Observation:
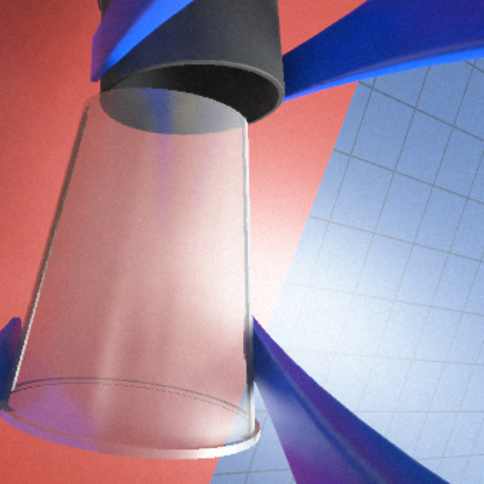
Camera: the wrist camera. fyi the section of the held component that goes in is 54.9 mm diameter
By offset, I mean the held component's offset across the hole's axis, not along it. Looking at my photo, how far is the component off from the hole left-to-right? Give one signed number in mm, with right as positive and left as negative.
-8.9 mm
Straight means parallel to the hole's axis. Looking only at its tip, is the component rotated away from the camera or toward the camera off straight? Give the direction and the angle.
Toward the camera, 2°
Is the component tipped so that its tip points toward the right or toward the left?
Its tip points toward the right.
